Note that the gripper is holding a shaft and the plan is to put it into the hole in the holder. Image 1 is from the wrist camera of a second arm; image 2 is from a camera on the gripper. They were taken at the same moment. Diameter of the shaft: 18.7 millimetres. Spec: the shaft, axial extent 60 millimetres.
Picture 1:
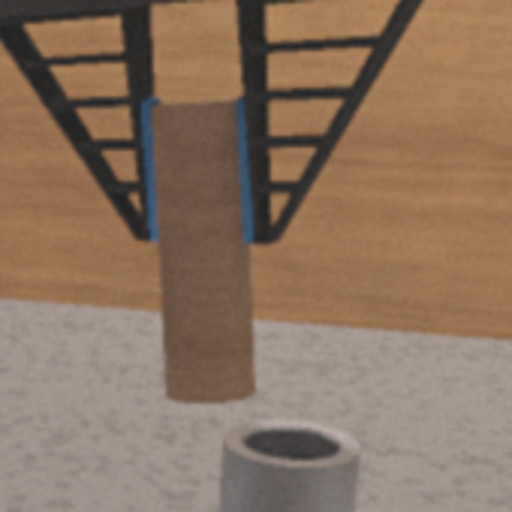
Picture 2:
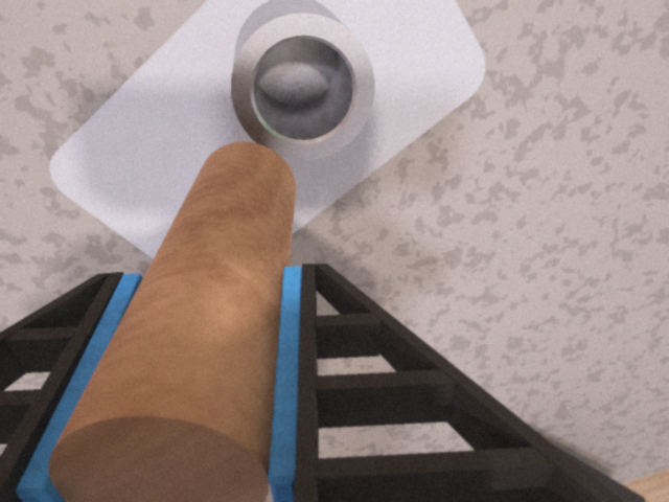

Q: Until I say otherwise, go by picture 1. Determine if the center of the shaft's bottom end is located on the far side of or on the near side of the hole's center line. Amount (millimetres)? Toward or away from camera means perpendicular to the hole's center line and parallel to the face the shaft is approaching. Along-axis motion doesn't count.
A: near side, 7.3 mm
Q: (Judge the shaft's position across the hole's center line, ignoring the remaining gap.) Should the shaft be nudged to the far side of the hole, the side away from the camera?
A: Yes
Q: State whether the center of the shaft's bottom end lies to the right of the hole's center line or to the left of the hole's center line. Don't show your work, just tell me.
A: left
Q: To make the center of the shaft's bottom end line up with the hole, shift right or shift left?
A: right
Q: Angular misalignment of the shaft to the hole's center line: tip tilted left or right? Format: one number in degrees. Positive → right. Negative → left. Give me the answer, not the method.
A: 6
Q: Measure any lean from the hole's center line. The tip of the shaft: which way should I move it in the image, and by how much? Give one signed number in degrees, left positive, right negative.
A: 6°
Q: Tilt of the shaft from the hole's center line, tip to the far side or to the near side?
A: near side
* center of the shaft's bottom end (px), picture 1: (210, 393)
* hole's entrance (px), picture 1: (291, 442)
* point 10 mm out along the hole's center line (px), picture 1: (294, 398)
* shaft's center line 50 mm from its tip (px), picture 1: (200, 151)
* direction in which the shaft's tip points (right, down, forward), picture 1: [0.06, 0.98, 0.21]
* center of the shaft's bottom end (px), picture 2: (247, 188)
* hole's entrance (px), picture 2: (304, 93)
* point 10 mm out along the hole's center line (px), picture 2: (309, 108)
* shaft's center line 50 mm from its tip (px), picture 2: (187, 396)
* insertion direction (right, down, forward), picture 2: [-0.15, -0.56, 0.82]
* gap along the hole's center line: 12.2 mm
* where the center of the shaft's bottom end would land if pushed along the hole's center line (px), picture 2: (248, 162)
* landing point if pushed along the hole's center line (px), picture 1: (207, 447)
